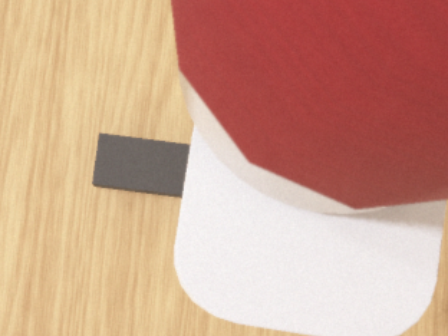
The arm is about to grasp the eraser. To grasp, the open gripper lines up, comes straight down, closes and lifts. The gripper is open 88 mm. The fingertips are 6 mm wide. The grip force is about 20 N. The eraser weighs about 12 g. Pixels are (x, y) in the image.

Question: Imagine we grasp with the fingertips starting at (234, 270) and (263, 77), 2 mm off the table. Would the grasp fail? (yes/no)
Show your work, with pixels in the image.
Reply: Way in: clear.
Between the pads: nothing. They close 8 mm to the side of it.
Answer: yes
